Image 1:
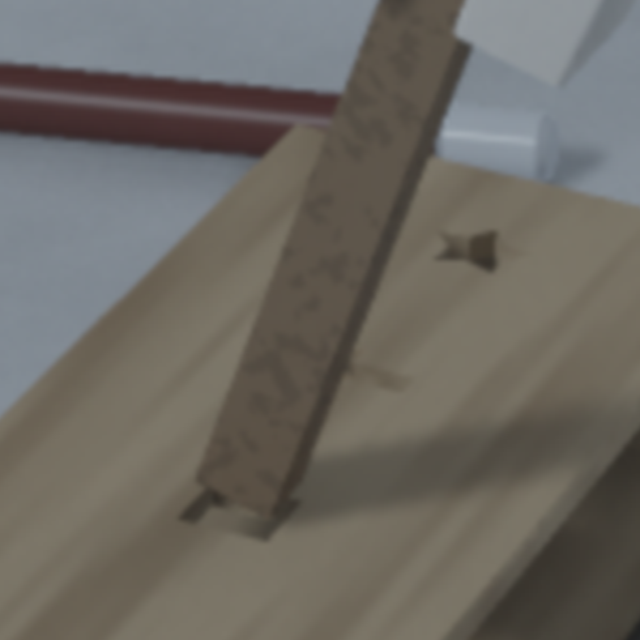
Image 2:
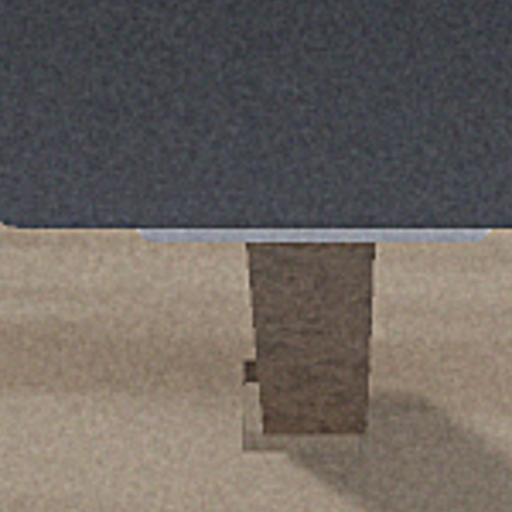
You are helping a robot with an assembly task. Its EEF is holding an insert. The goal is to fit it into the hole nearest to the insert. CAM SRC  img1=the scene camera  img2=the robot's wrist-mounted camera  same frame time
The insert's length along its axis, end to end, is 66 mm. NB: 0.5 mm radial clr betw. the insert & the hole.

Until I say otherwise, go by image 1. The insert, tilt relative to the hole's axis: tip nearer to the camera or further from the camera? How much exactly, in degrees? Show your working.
If it were straight, the insert would be seen about 62° from end-on
It's seen about 56° from end-on
Its rear end leans 62 - 56 = 6° nearer to the camera, so its tip points further from the camera
Final answer: 6° further
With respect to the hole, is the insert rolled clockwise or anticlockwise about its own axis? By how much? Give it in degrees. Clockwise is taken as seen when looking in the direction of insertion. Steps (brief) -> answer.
Across its tip, its midline runs from (209, 464) to (284, 503)
Matched to the hole, that would run from (209, 464) to (284, 503)
So it's rolled about 0°
Final answer: 0°
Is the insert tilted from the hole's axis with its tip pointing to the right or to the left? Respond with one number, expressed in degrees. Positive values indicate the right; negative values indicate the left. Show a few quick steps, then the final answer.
Tip at (246, 484)
30 mm back along its center line: (359, 195)
If it were straight, that would be at (269, 157)
The difference has a component of 92.3 px to the right
At about 12.42 px/mm, that's 92.3 / 12.42 = 7.4 mm
Its rear end leans asin(7.4 / 30) = 14° that way, so its tip points to the left
Final answer: -14
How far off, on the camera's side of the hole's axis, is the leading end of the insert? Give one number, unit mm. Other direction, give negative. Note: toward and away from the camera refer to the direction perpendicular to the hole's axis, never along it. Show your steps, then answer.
Image 1: tip at (246, 484), hole at (240, 510)
Image 2: tip at (314, 388), hole at (301, 405)
Let g be the gap along the axis, d the offset away from image 1's camera, and s the offset to the right in image 1
s ≈ 0.4 mm
In image 1 it looks 2.2 mm out along the axis: 0.88 g + 0.47 d = 2.2
In image 2 it looks 0.9 mm across the axis (right is positive): 0.93 d + 0.36 s = 0.9
Solving: g = 2.1 mm, d = 0.8 mm
Final answer: -0.8
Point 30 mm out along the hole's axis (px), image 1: (262, 184)
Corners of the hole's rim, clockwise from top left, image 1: (214, 478), (303, 501), (266, 542), (176, 519)
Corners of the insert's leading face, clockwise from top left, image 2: (263, 341), (365, 340), (366, 436), (263, 436)
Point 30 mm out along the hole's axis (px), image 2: (304, 96)
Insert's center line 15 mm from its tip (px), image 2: (313, 300)
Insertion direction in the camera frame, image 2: [-0.01, 0.57, 0.82]
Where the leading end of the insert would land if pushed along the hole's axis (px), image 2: (314, 406)
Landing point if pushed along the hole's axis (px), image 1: (245, 505)
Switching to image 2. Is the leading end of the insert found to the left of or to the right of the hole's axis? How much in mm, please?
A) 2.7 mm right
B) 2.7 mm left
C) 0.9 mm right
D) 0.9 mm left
C
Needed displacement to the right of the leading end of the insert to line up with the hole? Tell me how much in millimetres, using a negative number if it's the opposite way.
-0.9
